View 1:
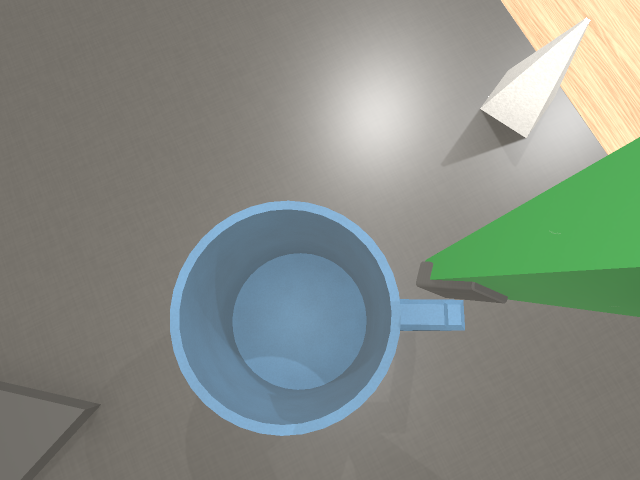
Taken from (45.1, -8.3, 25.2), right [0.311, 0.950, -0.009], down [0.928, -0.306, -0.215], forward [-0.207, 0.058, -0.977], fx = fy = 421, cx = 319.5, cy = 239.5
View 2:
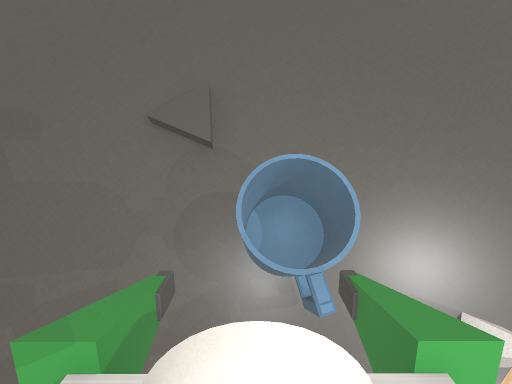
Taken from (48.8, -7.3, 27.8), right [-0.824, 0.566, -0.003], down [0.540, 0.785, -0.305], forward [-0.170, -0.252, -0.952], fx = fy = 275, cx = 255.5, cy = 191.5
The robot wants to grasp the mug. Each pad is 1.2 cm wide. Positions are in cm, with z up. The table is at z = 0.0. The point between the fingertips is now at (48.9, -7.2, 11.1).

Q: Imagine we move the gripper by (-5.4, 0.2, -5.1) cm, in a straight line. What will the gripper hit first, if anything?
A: The mug

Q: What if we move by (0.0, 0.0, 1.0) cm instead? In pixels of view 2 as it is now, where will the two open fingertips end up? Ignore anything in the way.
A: (169, 282) and (344, 281)

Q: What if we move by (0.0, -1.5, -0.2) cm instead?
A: (163, 260) and (321, 260)

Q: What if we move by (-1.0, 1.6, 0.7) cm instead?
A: (201, 296) and (375, 295)

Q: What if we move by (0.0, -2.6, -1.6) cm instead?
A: (162, 247) and (306, 247)
